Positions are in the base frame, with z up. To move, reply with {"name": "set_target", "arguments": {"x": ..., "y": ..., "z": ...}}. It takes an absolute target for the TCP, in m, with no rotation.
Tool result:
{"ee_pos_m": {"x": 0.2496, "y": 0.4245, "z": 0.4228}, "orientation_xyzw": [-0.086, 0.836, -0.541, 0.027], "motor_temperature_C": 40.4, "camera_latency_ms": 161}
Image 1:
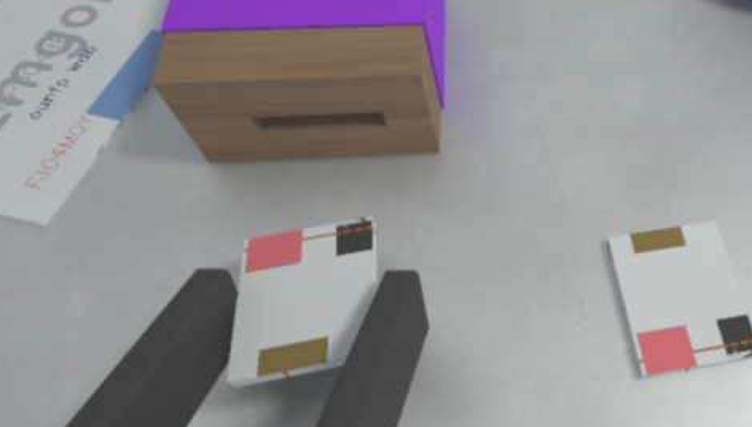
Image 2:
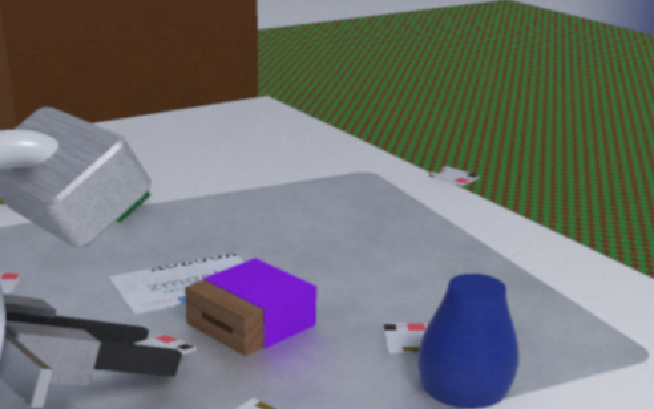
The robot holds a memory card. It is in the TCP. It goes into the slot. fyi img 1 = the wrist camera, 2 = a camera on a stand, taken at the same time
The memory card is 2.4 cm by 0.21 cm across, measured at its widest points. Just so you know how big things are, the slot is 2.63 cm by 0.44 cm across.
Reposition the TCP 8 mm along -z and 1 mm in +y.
{"name": "set_target", "arguments": {"x": 0.2496, "y": 0.4255, "z": 0.4148}}
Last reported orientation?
[-0.086, 0.836, -0.541, 0.027]
